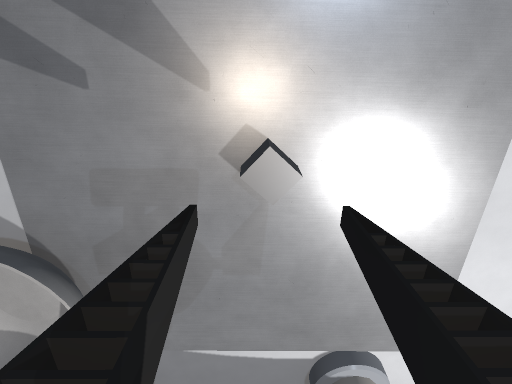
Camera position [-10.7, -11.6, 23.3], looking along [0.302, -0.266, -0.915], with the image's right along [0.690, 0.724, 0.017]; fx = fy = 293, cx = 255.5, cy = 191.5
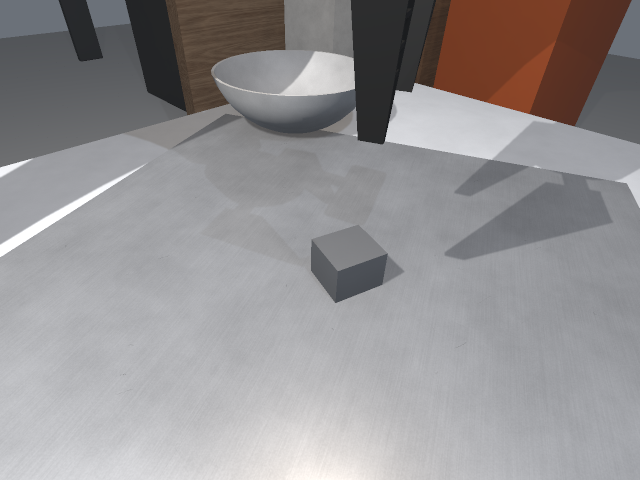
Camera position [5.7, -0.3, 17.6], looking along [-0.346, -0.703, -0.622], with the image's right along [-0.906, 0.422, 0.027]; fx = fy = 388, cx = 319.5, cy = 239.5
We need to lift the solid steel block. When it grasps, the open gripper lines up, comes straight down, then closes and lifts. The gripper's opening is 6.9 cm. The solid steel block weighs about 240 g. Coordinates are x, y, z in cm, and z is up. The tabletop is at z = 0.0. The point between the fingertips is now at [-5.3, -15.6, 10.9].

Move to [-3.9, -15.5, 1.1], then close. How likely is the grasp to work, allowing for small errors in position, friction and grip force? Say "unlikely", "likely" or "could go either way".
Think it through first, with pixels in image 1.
Open fingertips: [231, 167] and [318, 168]
Their height above the table: 1.1 cm
Way in: clear.
The fingers overlap it by 1.5 cm from their tips.
Width at the pads: 4.7 cm
Once gripped, the pads press on it head-on.
Weight: about 240 g
Center of mass: [270, 171], 0.2 cm horizontally from the middle of where it's gripped
The pads can hold that.
Answer: likely

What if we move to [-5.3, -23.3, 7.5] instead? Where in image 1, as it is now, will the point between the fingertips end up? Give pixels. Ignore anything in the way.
[180, 262]

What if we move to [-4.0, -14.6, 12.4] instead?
[308, 236]

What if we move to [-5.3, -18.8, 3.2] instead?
[231, 192]

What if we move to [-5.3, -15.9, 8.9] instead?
[263, 201]

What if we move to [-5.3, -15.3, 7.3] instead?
[270, 183]

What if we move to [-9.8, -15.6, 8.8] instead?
[206, 137]

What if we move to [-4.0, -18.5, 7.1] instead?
[246, 228]

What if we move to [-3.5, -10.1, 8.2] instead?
[365, 147]
